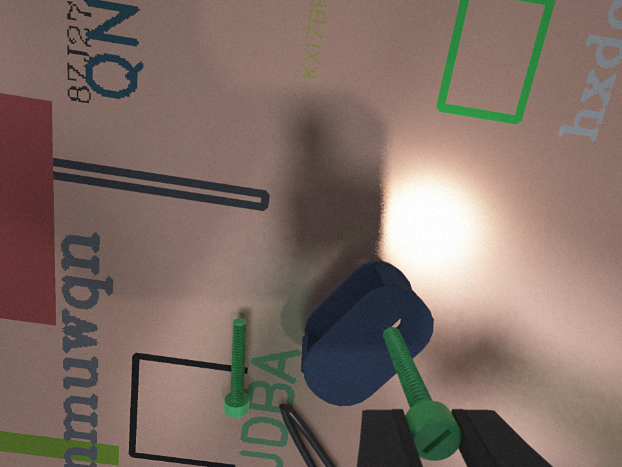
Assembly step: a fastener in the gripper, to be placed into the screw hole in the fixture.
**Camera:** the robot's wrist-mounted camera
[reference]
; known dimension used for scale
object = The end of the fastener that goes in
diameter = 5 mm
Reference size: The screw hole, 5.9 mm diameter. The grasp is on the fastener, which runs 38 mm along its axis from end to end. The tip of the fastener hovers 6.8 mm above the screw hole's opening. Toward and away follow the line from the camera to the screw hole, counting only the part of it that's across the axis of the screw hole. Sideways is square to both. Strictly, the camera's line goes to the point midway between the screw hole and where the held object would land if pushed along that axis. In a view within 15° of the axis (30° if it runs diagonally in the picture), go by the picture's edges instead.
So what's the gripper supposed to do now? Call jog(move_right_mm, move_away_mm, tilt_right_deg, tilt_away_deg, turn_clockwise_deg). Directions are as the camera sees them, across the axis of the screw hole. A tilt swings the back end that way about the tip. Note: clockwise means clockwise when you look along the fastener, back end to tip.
jog(1.5, 1.0, 0, 0, 0)
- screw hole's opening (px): [392, 323]
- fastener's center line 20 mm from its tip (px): [410, 378]
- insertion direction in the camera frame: [0.00, -0.24, 0.97]
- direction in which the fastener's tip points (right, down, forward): [0.00, -0.24, 0.97]
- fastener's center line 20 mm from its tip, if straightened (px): [410, 378]
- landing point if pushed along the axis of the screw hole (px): [386, 322]
